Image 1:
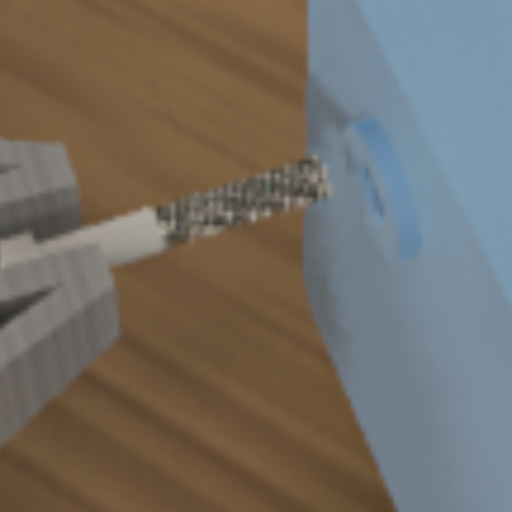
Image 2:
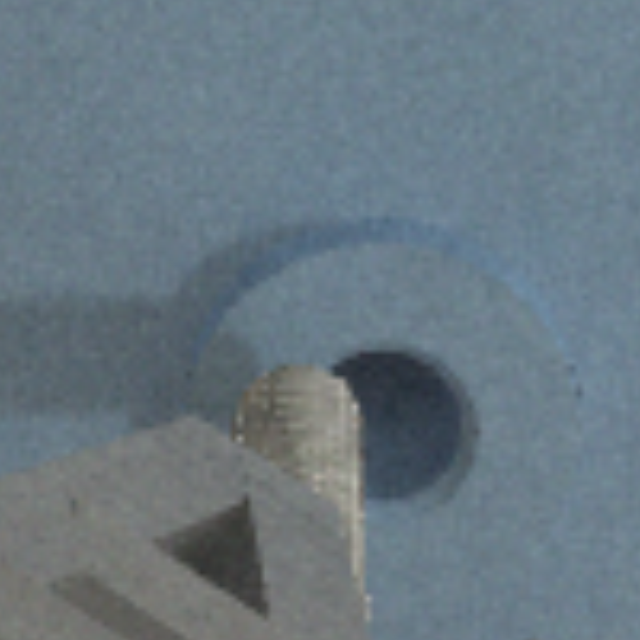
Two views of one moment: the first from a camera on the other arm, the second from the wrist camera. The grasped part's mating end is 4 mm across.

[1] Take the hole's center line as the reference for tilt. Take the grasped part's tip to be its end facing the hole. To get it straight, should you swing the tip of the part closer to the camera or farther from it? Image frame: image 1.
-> closer

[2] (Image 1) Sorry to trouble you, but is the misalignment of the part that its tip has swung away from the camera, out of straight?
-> Yes

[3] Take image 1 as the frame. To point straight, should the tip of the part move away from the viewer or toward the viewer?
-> toward

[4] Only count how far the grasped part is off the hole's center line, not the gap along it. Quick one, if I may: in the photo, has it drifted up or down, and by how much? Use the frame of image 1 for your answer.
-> Up, 3 mm

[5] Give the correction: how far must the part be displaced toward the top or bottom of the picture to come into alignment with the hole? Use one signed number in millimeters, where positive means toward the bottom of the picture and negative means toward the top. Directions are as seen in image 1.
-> +3 mm

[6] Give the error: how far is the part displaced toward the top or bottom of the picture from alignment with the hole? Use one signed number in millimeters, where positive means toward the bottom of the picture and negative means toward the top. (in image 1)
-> -3 mm

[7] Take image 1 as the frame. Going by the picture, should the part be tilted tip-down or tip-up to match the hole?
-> tip-up

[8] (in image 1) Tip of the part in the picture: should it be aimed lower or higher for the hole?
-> higher

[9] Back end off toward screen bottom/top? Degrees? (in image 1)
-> Toward screen top, 2°

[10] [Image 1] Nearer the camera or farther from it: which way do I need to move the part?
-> Nearer the camera.
